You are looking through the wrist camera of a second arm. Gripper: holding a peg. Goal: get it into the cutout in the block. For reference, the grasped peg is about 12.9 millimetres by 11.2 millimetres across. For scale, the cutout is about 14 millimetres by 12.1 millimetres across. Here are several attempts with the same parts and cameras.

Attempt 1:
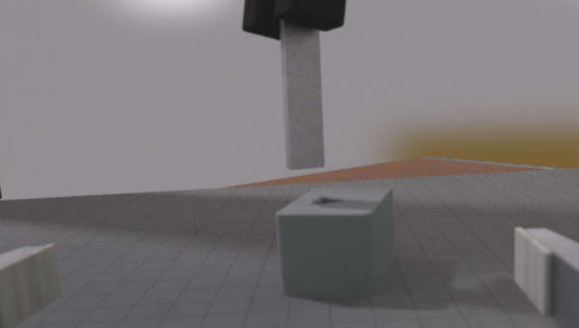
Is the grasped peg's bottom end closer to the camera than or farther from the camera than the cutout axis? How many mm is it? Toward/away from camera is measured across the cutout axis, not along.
Farther, 2.0 mm

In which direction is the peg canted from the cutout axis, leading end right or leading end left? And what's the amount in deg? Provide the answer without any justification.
Left, 1 degree

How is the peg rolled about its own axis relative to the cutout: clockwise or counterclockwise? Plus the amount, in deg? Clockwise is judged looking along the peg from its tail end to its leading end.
Counterclockwise, 24 degrees
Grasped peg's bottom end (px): (300, 168)

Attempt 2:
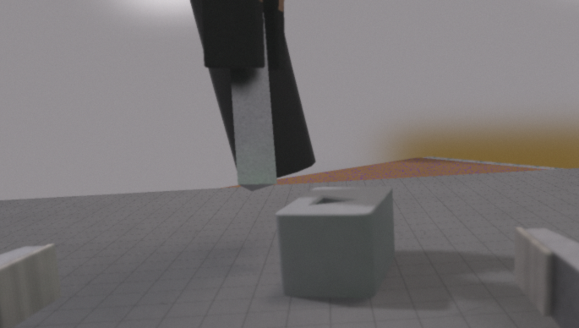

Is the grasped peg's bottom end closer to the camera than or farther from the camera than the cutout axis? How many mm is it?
Farther, 18.2 mm

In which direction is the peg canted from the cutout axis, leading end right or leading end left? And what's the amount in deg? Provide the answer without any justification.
Right, 1 degree

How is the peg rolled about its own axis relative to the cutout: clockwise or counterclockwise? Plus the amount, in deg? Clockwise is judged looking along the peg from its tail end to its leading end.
Counterclockwise, 4 degrees
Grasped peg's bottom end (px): (255, 186)

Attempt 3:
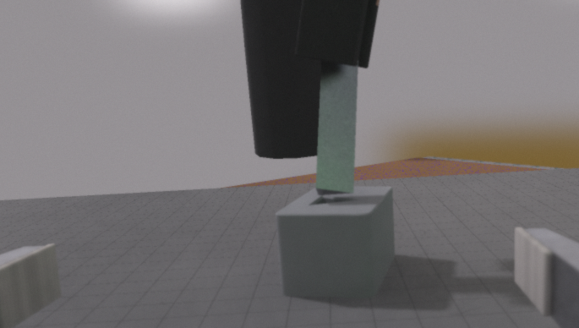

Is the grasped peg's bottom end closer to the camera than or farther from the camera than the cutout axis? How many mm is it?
Closer, 0.2 mm

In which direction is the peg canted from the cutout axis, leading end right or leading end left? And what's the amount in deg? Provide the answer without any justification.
Left, 6 degrees

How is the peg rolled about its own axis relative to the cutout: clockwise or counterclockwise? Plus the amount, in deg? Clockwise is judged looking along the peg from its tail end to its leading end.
Counterclockwise, 12 degrees
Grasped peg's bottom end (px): (329, 192)

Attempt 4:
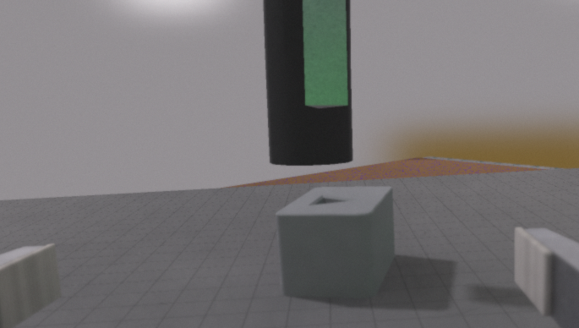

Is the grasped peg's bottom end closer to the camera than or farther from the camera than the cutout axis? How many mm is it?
Farther, 2.3 mm

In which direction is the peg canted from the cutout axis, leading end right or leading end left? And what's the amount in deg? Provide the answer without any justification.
Left, 2 degrees

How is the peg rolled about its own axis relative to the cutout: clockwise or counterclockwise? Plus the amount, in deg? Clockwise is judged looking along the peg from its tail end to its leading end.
Clockwise, 2 degrees
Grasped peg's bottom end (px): (324, 106)

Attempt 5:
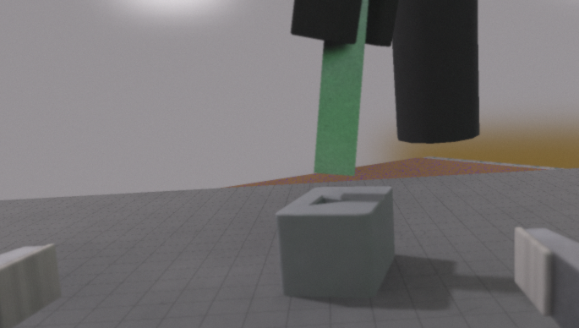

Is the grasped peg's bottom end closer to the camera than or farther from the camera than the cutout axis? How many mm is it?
Farther, 6.0 mm

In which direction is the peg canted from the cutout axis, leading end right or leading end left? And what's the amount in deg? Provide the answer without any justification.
Left, 8 degrees

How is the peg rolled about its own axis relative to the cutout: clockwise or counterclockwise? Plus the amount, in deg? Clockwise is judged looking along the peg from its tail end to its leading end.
Clockwise, 5 degrees
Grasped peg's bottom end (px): (332, 174)

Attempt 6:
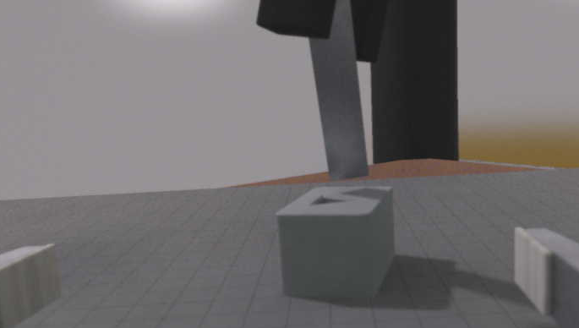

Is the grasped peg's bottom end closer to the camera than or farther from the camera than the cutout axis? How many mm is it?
Farther, 15.7 mm

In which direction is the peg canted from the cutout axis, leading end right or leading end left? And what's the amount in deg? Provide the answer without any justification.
Right, 4 degrees

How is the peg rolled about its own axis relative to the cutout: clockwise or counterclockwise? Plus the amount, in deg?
Clockwise, 13 degrees
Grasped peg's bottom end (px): (348, 173)

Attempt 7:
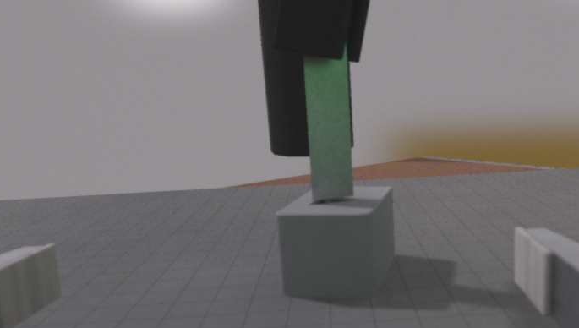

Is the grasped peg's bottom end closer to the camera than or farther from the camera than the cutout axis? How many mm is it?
0.0 mm

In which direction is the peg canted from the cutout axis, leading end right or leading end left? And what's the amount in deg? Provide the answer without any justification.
0 degrees

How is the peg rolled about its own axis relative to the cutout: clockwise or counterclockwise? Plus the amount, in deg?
0 degrees
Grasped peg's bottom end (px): (330, 196)

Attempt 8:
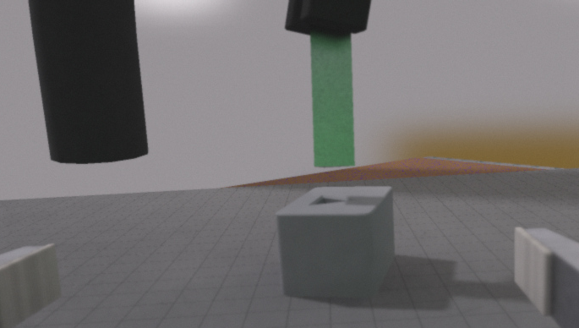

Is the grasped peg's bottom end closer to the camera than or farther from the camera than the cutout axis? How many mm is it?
Farther, 2.3 mm

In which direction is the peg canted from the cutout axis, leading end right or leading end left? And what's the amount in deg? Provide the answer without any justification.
Left, 2 degrees

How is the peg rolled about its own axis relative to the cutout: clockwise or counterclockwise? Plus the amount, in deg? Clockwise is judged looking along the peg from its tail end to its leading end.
Counterclockwise, 2 degrees
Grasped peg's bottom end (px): (331, 166)
